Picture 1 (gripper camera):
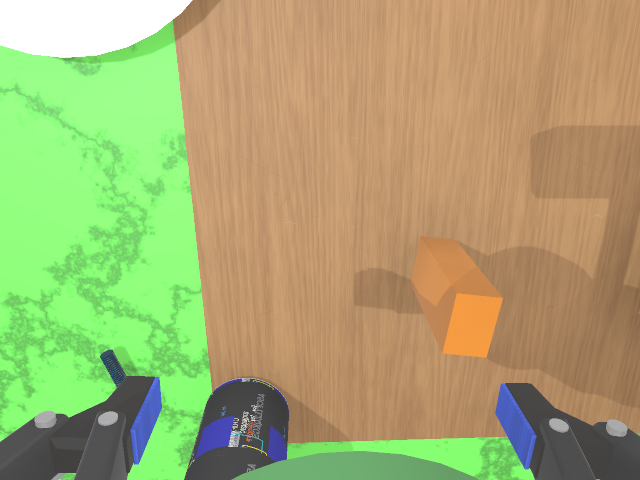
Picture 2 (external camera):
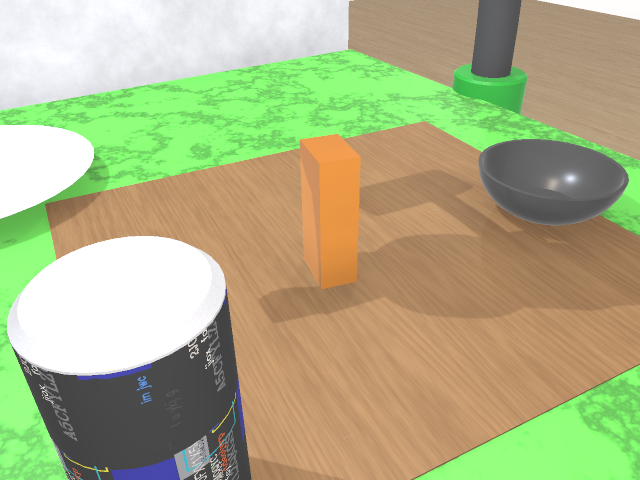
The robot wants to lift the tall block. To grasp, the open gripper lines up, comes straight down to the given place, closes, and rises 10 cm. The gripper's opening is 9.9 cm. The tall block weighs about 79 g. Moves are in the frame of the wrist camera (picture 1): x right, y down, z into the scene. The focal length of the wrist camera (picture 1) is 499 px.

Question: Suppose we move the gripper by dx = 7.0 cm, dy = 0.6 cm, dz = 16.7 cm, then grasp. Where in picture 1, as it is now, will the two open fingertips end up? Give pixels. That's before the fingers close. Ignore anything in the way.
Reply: (358, 320) and (513, 323)

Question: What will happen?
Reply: It's held firmly, and lifts cleanly.

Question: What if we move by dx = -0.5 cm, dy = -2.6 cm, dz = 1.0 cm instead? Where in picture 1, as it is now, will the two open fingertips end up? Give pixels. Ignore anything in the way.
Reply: (155, 300) and (470, 307)

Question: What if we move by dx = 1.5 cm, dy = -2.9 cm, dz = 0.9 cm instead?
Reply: (218, 289) and (533, 297)

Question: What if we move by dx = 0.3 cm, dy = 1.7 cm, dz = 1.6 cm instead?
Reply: (185, 429) and (488, 434)

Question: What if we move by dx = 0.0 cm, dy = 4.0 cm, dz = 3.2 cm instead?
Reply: (190, 476) and (465, 479)

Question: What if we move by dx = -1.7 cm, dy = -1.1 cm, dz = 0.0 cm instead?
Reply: (102, 354) and (440, 360)

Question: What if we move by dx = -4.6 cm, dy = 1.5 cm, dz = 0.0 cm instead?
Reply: (2, 442) and (342, 447)

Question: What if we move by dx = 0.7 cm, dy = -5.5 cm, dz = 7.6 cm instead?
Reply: (230, 215) and (452, 222)
